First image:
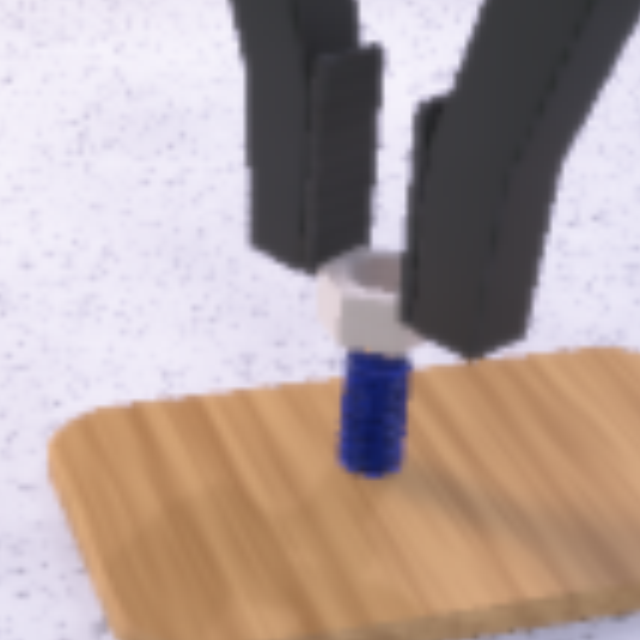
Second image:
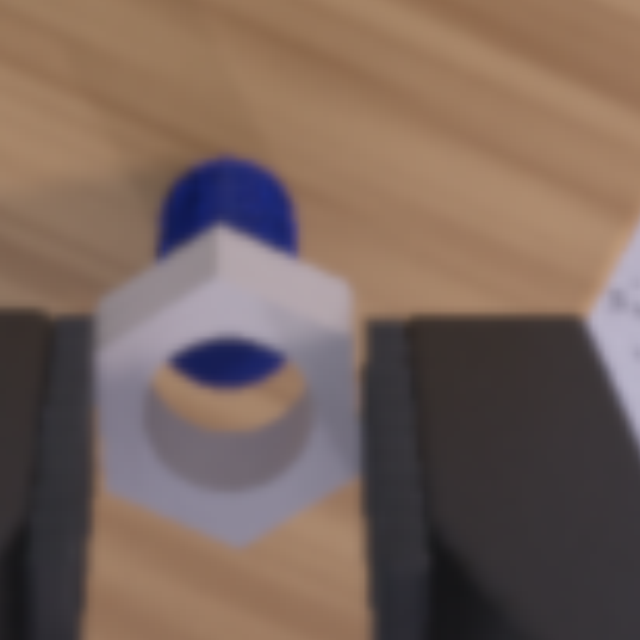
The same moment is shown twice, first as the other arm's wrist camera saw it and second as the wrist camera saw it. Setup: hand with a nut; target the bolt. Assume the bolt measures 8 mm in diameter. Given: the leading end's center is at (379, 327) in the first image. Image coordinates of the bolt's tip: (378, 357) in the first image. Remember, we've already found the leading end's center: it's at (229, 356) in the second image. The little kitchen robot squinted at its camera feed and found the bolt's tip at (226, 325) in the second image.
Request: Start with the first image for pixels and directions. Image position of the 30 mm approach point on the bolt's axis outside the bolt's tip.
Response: (397, 113)

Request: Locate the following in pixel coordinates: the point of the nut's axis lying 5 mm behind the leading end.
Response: (382, 288)

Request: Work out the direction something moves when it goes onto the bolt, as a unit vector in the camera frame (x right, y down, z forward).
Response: [-0.05, 0.84, 0.54]

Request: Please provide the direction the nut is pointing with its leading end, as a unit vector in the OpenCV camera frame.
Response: [-0.05, 0.84, 0.54]

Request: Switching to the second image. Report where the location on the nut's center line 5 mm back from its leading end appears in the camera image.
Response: (228, 398)

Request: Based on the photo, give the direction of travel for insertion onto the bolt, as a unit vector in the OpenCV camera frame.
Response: [0.00, -0.24, 0.97]

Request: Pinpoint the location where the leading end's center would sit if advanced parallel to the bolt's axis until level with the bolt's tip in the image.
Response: (229, 324)

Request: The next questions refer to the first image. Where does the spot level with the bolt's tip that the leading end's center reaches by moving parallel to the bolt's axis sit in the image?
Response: (377, 356)
